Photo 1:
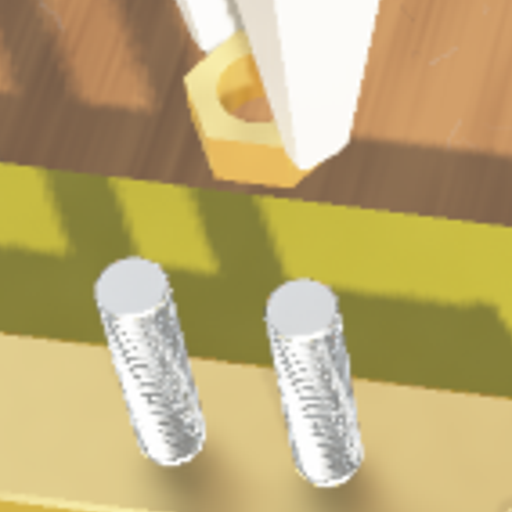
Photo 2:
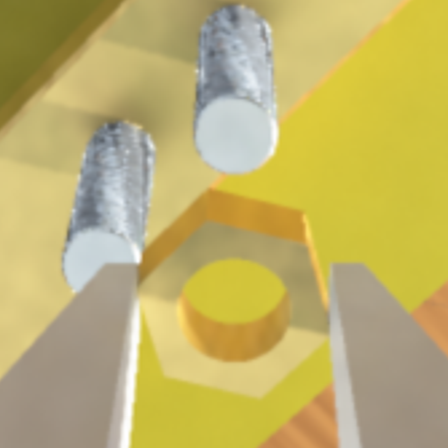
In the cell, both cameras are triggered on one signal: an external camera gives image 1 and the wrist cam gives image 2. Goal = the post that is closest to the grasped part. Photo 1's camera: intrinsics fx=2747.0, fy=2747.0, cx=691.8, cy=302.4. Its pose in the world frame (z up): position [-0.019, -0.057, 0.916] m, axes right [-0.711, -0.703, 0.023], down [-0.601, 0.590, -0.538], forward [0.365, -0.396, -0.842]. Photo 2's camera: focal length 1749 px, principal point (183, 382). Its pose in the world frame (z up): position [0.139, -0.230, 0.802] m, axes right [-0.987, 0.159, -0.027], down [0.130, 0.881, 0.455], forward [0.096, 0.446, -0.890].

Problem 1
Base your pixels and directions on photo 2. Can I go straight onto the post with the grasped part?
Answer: Yes. It's lined up and straight, so guide it straight on.
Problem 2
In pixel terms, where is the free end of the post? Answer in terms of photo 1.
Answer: (301, 308)
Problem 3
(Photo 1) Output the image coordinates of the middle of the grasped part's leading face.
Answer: (268, 130)
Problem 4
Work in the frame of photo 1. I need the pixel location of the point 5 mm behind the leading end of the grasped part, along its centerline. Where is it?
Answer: (264, 105)
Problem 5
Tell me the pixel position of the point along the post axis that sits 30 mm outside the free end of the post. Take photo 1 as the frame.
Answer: (278, 177)
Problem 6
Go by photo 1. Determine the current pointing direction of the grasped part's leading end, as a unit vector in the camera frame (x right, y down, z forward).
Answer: [-0.03, 0.54, 0.84]
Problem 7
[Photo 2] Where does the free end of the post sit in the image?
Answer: (235, 136)
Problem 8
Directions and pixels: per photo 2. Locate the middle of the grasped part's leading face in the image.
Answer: (234, 274)
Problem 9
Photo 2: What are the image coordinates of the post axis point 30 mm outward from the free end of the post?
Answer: (234, 235)
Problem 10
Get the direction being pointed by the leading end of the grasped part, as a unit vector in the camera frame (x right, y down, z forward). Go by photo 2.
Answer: [0.03, -0.45, 0.89]
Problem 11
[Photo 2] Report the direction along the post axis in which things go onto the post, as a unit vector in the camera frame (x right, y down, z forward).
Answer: [0.03, -0.46, 0.89]
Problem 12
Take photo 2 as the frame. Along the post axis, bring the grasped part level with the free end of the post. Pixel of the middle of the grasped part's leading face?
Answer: (234, 137)
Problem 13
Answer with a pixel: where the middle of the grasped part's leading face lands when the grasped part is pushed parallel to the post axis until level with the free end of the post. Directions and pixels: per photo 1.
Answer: (301, 308)
